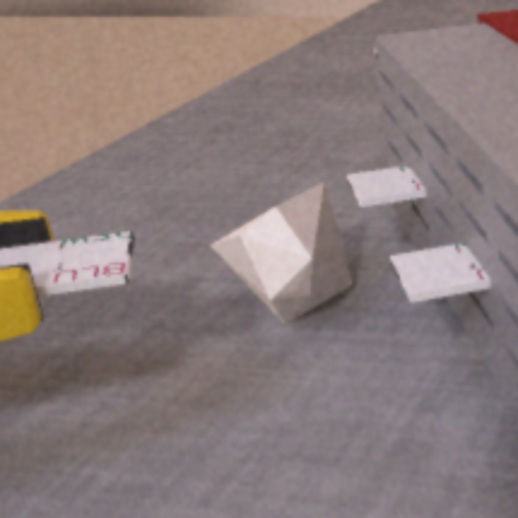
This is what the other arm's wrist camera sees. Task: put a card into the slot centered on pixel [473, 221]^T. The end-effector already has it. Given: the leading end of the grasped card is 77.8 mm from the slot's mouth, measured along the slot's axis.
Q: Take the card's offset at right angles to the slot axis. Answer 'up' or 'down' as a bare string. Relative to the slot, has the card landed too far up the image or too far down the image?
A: up
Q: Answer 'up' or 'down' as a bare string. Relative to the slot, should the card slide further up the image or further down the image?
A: down
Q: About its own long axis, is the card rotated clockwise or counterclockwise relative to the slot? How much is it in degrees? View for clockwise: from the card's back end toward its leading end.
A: clockwise, 1.5°
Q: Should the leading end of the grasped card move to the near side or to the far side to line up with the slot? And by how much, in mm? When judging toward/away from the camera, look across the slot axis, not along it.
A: Unclear from this view: probably between 3.0 mm to the near side and 8.0 mm to the far side. A closer look or another angle would help.
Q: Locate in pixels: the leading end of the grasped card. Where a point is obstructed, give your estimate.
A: [131, 255]
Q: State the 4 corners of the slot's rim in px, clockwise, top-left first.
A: [459, 199], [486, 233], [487, 244], [460, 209]
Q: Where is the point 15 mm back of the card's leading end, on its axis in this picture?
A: [58, 266]
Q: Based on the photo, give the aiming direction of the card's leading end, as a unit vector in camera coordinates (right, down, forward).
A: [0.96, -0.15, 0.24]
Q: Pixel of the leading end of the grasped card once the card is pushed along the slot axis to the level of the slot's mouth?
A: [468, 200]
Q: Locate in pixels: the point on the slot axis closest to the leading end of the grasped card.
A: [134, 278]
